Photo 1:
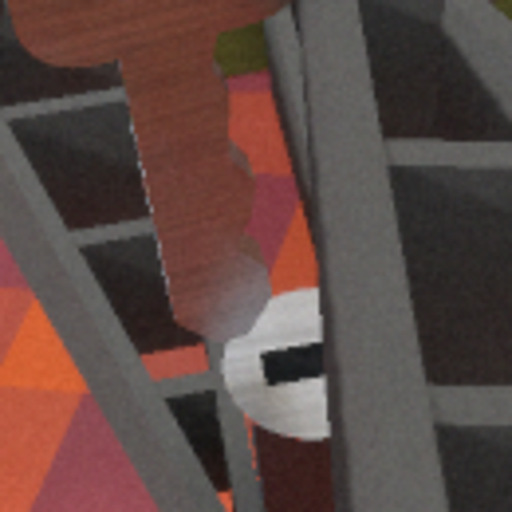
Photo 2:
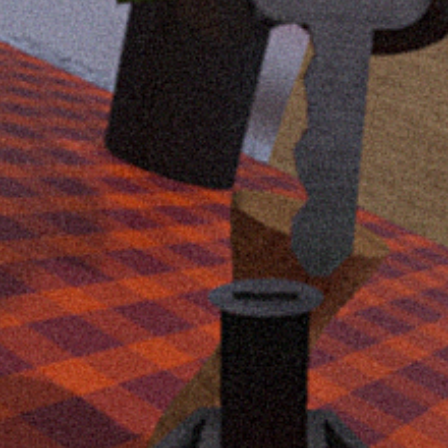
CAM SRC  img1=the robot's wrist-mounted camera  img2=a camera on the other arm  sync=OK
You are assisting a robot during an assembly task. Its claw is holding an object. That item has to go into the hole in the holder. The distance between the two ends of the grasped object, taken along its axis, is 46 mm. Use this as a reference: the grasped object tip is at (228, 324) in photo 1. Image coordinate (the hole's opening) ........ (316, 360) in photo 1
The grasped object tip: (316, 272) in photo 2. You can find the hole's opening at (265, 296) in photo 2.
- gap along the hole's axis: 3.5 mm
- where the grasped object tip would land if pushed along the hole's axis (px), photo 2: (316, 301)

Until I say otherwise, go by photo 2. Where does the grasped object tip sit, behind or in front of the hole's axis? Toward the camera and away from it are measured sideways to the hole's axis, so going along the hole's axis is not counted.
in front

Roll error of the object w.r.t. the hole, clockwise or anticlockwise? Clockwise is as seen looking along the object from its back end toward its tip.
anticlockwise
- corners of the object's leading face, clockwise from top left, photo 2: (306, 268), (325, 269), (328, 276), (308, 275)

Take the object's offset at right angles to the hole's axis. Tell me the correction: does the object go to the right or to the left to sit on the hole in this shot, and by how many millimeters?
To the left, 5.8 millimeters
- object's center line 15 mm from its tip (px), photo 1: (197, 165)

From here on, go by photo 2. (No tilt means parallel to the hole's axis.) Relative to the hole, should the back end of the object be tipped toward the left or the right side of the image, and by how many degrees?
Toward the left side, 3 degrees

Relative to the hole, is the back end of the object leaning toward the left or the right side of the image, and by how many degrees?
Toward the right side, 3 degrees
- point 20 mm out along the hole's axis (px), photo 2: (267, 122)
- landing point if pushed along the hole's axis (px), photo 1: (233, 359)
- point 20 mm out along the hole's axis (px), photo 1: (293, 143)
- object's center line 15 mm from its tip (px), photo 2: (327, 139)

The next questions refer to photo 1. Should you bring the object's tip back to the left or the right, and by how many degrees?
The left, 3°

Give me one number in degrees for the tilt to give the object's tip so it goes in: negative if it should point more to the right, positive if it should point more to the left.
+3°

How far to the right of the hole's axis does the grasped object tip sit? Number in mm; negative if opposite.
-5.8

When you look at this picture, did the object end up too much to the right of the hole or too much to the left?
left
